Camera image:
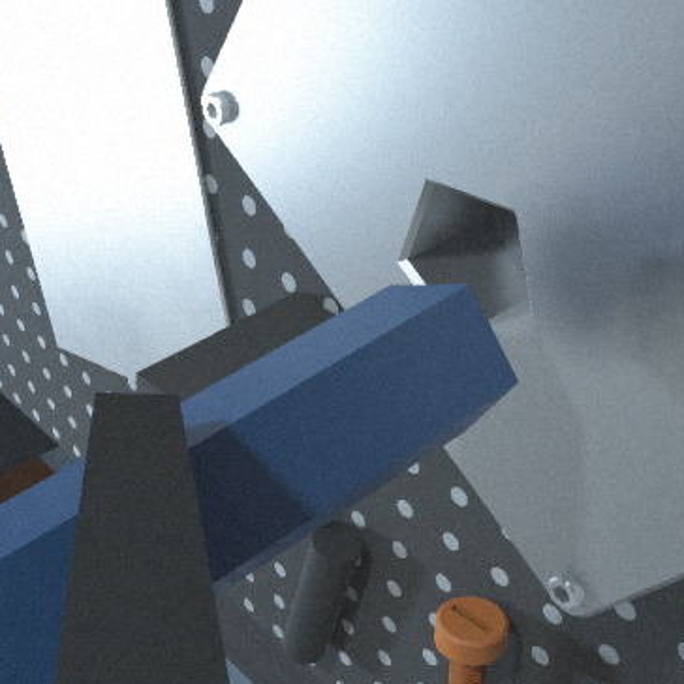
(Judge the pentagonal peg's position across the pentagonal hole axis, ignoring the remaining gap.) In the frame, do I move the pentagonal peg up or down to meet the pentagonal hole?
up
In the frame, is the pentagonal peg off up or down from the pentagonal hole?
down
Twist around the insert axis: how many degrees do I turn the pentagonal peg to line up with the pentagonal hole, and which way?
21°, clockwise
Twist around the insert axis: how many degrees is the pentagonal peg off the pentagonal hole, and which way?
21°, counterclockwise
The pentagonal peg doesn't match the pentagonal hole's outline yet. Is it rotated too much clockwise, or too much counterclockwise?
It's rotated too much counterclockwise.
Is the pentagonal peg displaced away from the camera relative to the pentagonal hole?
No
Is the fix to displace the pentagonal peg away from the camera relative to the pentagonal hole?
Yes
